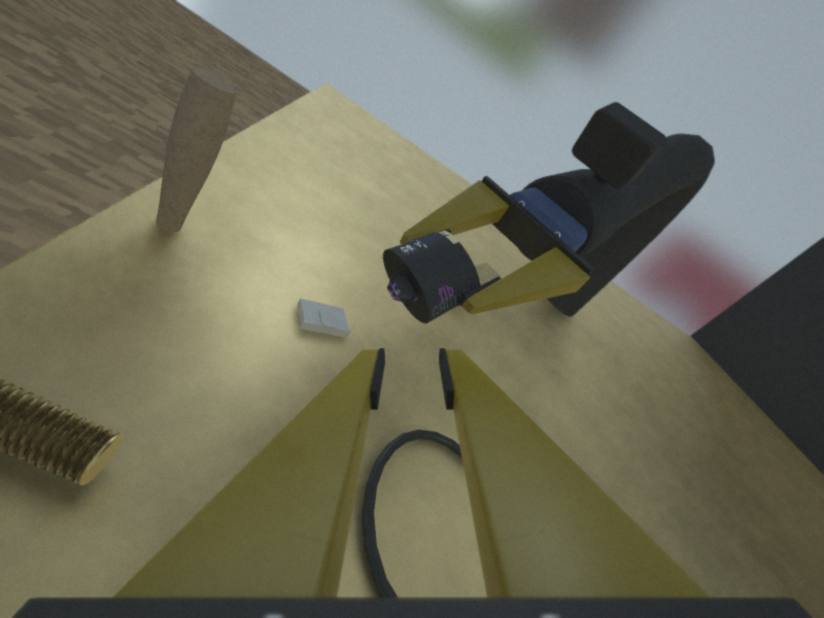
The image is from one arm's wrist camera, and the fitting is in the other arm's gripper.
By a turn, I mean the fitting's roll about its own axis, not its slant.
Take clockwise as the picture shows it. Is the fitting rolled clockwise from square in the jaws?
yes

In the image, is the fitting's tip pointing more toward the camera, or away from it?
toward
